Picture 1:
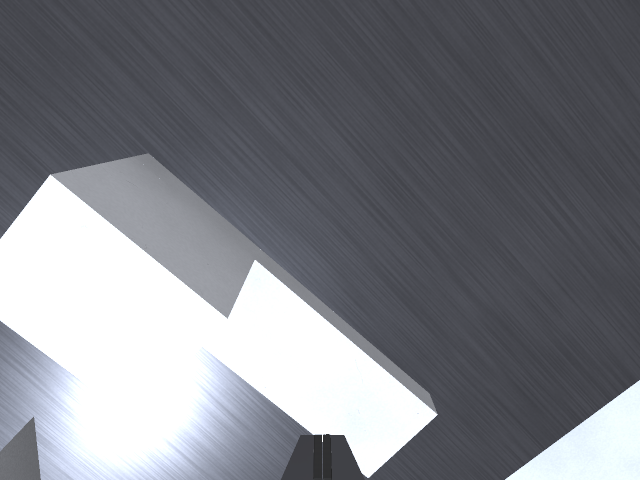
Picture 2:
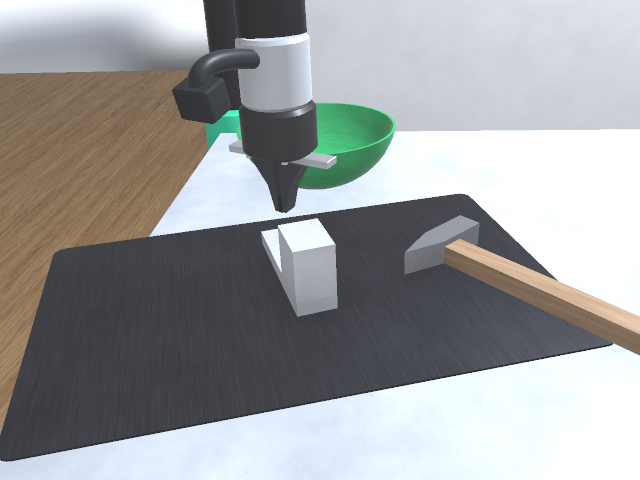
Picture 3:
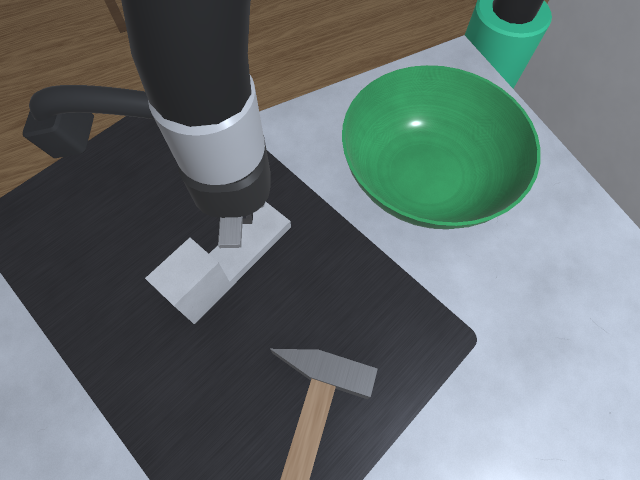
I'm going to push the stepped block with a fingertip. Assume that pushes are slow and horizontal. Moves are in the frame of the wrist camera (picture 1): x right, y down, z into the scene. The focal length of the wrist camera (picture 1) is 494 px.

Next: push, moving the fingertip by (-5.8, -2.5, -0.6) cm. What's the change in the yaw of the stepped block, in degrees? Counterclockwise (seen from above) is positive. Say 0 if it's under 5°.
-23

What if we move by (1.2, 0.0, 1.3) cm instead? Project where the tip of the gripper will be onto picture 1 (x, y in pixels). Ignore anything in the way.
(366, 437)
